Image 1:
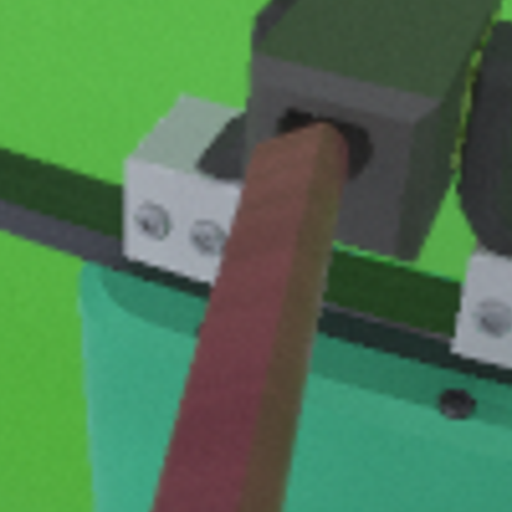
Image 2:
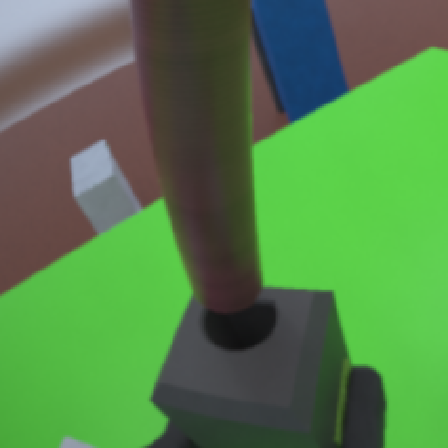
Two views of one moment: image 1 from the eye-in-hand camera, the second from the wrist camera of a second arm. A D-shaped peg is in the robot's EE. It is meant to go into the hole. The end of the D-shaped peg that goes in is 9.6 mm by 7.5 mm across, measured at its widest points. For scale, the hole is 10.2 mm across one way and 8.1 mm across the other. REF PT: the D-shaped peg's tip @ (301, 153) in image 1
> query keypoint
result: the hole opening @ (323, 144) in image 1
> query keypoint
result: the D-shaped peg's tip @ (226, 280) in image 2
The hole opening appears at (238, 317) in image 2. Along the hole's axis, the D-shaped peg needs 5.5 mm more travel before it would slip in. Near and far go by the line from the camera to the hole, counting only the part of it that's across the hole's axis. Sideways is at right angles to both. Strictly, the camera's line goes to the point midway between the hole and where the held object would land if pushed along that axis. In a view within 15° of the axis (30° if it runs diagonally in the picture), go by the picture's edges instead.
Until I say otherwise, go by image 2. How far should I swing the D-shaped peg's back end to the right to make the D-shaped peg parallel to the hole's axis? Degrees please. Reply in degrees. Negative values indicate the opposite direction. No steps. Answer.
-6
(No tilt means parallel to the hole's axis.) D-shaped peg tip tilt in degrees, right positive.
-6
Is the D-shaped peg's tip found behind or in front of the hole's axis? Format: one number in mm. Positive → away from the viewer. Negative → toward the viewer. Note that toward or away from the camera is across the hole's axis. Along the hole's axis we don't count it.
1.9
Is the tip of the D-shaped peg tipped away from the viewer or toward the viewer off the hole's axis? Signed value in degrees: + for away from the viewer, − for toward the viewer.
10
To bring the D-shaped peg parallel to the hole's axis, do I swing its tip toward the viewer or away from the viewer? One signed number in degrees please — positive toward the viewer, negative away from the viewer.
10
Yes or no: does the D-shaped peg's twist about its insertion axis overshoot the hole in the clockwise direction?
No
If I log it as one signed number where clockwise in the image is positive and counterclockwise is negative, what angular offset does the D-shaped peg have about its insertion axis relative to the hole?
-31°
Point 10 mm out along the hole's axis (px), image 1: (290, 194)
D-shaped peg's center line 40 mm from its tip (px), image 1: (227, 464)
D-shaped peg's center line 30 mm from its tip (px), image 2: (194, 74)
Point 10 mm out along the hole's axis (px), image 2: (215, 268)
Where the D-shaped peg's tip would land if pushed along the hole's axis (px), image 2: (238, 305)
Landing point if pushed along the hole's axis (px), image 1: (319, 127)
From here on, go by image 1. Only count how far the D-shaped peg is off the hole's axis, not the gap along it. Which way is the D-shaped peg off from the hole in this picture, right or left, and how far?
Left, 1.3 mm
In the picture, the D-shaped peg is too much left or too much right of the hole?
Too much left
